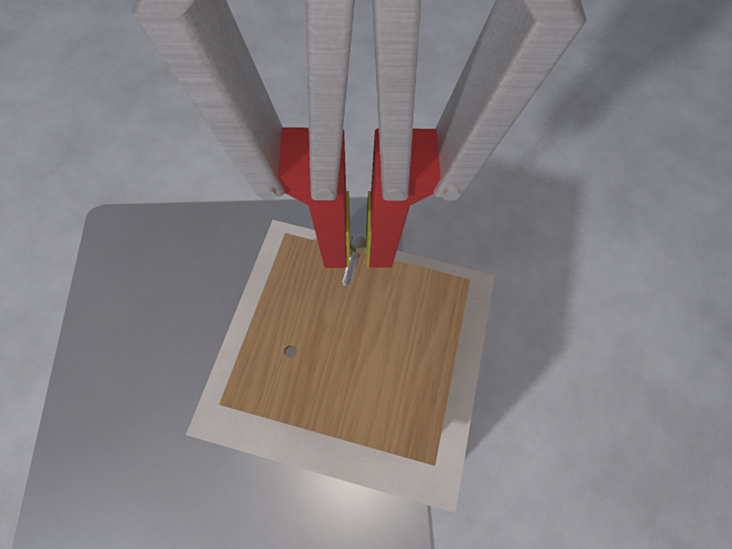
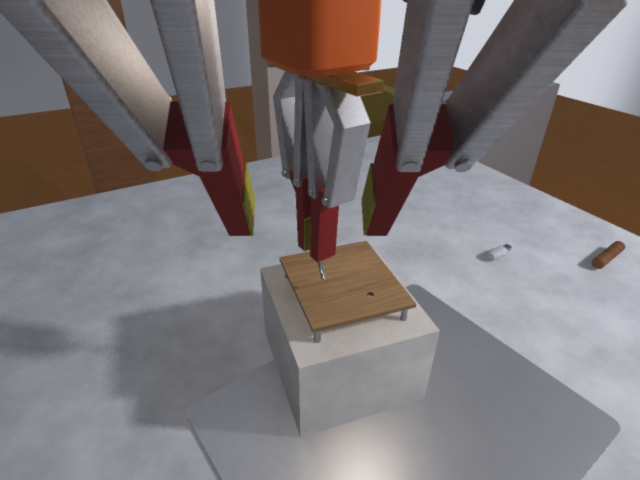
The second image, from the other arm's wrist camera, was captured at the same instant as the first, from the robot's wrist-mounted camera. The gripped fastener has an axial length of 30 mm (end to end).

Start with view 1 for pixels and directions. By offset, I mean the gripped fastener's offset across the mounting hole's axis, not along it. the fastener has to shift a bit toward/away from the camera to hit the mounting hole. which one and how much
toward, 20.3 mm
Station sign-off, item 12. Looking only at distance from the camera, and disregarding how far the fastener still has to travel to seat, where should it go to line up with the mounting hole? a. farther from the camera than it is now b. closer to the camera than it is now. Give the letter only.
b
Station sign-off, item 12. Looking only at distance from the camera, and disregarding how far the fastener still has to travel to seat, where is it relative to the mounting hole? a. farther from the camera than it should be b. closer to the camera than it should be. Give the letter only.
a
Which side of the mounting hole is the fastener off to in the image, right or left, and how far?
Right, 29.6 mm
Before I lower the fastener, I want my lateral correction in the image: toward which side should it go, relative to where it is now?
The left.
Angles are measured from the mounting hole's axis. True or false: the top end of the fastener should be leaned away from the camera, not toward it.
False
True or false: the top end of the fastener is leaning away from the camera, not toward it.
True
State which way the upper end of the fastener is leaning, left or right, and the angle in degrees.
Right, 12 degrees
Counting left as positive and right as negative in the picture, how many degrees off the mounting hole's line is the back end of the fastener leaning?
-12°
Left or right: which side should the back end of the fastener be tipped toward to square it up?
Left
